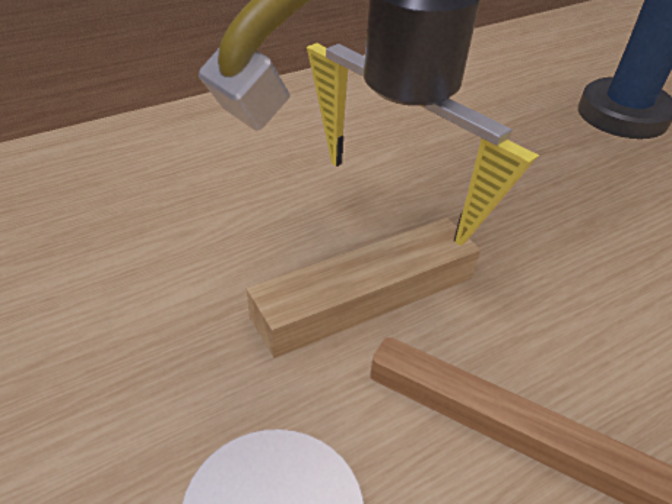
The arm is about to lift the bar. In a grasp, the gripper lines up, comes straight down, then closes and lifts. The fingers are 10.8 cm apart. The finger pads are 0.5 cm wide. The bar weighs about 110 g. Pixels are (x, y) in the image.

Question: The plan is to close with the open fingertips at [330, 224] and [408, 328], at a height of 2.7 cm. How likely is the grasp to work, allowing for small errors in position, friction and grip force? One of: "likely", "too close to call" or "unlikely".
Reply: too close to call
